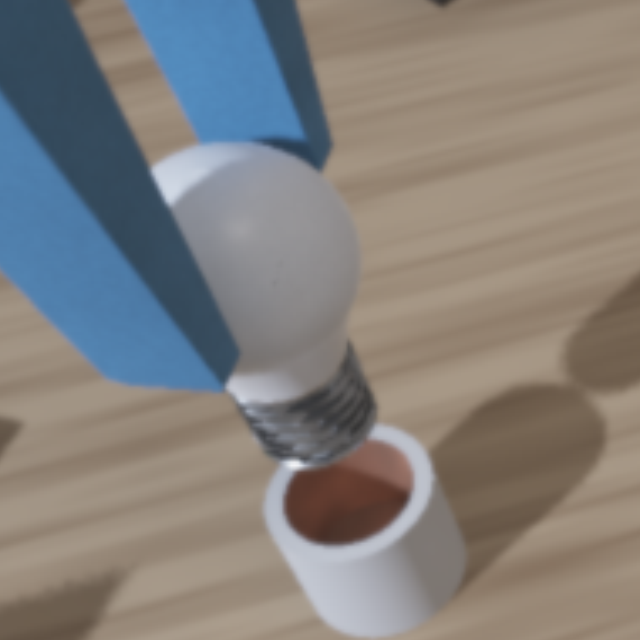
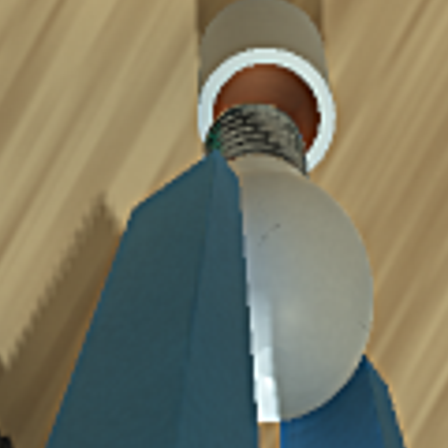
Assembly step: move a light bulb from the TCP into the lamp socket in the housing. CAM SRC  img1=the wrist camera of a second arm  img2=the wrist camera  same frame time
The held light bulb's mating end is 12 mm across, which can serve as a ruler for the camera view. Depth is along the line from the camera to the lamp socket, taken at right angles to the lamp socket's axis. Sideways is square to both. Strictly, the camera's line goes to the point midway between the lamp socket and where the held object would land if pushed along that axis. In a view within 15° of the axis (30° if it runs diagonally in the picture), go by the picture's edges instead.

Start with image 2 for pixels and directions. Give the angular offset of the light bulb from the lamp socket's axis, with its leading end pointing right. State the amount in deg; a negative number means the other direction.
-1

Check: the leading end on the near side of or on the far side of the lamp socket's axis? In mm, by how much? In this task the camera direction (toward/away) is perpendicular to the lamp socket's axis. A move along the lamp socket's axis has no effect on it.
Near side, 1.0 mm

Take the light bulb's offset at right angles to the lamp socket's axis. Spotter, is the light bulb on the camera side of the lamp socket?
Yes

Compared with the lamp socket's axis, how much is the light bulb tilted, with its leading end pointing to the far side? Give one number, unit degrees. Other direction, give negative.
0
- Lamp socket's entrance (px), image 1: (349, 491)
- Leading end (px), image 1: (318, 422)
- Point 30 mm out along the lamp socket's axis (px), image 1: (255, 306)
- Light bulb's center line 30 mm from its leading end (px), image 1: (219, 223)
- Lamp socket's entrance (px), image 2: (266, 117)
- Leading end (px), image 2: (252, 150)
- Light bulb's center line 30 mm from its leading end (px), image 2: (269, 322)
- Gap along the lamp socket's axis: 9.4 mm
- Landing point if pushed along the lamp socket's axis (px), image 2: (250, 109)
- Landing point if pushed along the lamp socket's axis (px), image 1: (344, 475)

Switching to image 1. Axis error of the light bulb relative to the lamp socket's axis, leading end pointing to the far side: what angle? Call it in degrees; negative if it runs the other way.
1
